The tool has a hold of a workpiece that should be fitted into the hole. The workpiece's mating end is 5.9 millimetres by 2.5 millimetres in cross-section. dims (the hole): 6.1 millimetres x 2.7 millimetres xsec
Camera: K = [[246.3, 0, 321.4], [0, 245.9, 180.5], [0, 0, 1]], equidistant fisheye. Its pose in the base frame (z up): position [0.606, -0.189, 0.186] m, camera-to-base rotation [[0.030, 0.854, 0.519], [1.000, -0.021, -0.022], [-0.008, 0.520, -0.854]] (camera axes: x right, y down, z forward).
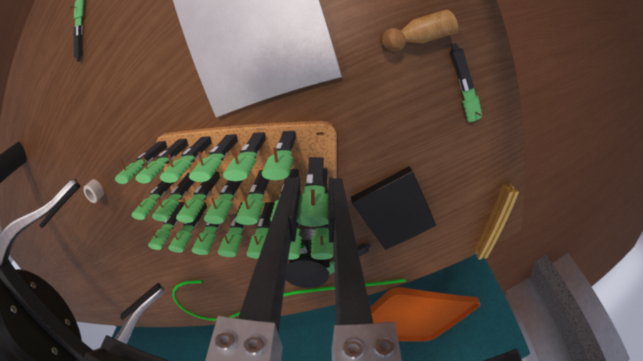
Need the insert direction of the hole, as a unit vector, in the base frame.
[0.00, 0.00, -1.00]
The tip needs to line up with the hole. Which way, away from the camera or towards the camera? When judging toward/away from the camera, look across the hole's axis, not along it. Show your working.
Tip at [316, 158], hole at [320, 134]
Gap along the axis ≈ 22.5 mm
Pushed straight in, it lands at [317, 145]
Its miss has a component of 11.9 px away from the camera
Scale that way ≈ 1.19 px/mm
Offset = 11.9 / 1.19 = 10.0 mm
So: Towards
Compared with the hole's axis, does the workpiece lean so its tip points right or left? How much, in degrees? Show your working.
Tip at [316, 158]
50 mm back along its center line: [313, 200]
If it were straight, that would be at [313, 200]
The difference has a component of 0.0 px left
At about 1.9 px/mm, that's 0.0 / 1.9 = 0.0 mm
Its rear end leans asin(0.0 / 50) = 0° that way
So: 0 deg
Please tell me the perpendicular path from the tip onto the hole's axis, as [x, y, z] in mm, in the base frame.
[-9.8, 2.6, 0.0]
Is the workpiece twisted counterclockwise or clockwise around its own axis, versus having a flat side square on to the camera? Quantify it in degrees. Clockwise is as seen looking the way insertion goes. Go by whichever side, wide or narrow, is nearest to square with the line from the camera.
Hard to tell from this view: probably between 3 deg clockwise and 30 deg counterclockwise. A closer look or another angle would help.
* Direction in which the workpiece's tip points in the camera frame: [0.01, -0.52, 0.85]
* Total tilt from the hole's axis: 0 deg
